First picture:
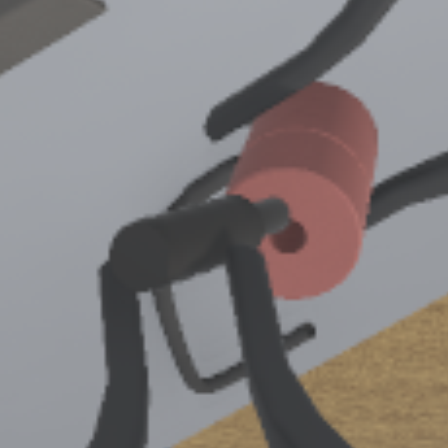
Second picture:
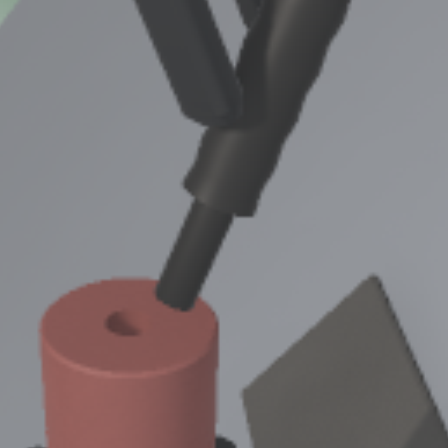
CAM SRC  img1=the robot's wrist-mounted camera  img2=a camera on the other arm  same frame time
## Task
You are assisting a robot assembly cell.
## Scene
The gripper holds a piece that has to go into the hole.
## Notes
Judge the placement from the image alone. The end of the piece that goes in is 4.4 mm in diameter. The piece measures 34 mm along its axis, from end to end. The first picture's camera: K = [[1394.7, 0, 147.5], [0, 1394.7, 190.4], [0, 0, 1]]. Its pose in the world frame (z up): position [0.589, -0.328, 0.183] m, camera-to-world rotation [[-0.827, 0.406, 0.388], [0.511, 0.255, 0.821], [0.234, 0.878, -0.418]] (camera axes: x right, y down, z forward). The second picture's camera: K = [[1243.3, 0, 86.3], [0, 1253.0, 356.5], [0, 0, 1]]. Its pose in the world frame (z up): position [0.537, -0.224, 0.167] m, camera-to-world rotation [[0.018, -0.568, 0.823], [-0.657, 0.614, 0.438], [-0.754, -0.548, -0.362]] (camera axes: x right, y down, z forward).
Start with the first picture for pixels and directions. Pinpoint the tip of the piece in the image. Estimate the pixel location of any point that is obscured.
(275, 214)

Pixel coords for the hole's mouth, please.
(287, 236)

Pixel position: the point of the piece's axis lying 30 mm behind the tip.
(157, 251)

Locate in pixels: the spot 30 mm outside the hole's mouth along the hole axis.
(252, 358)

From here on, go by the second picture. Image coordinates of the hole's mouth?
(128, 322)

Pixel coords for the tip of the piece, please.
(173, 300)

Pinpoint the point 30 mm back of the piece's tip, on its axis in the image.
(298, 18)

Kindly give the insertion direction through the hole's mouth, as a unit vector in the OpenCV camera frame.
[0.03, 0.82, 0.57]

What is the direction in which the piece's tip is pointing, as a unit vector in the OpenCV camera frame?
[-0.35, 0.83, 0.44]

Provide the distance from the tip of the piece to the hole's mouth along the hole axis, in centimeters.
0.35 cm

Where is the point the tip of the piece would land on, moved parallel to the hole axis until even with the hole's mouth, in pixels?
(172, 329)

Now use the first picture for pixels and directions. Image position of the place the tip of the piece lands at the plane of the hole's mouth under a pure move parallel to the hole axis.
(279, 202)

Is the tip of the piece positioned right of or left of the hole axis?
Left

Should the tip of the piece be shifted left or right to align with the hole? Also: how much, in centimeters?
Right, 0.22 cm

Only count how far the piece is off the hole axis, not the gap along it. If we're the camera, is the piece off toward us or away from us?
toward us

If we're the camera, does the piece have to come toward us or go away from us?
away from us

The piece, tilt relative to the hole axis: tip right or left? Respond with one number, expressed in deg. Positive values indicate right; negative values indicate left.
21

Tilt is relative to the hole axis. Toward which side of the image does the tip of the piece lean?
Right

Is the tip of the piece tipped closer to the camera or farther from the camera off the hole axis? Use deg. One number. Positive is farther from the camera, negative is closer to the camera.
12

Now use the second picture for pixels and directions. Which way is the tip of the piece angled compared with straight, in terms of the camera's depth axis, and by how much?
Toward the camera, 8°

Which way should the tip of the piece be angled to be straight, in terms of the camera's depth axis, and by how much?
Away from the camera, 8°
